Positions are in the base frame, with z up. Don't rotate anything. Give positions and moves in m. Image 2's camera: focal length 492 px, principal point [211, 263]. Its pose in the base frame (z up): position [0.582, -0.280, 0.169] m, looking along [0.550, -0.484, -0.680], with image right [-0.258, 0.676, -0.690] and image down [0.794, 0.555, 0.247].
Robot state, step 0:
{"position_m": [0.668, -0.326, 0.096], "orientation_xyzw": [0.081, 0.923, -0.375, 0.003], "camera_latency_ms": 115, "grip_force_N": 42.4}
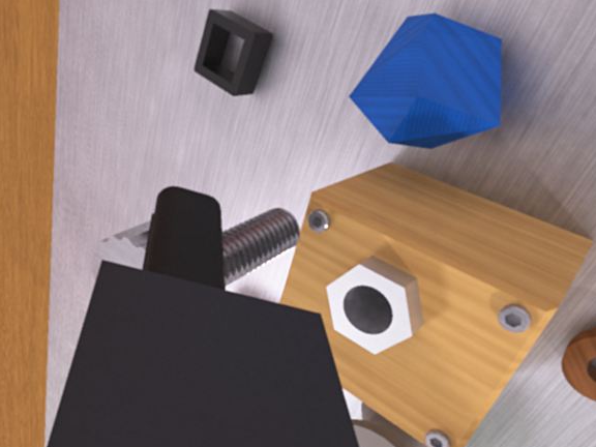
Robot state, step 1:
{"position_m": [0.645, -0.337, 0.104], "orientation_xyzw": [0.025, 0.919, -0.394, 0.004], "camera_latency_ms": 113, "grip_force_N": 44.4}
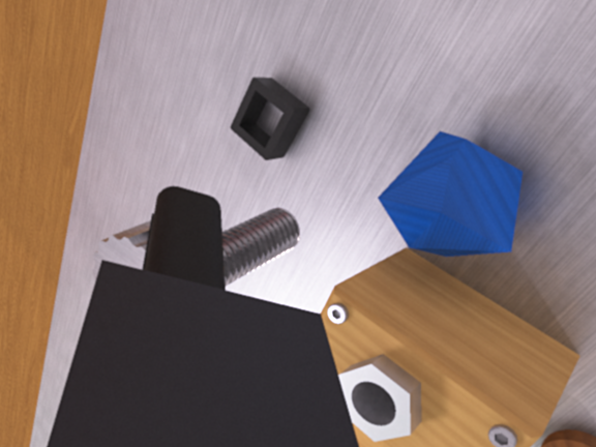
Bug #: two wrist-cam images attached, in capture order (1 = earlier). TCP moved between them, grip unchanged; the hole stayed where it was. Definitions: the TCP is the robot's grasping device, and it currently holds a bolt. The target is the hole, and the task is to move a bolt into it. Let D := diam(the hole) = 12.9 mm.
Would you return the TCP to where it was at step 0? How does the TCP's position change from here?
[0.023, 0.011, -0.008]

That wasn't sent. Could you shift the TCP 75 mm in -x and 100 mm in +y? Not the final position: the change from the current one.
[-0.075, 0.100, 0.000]
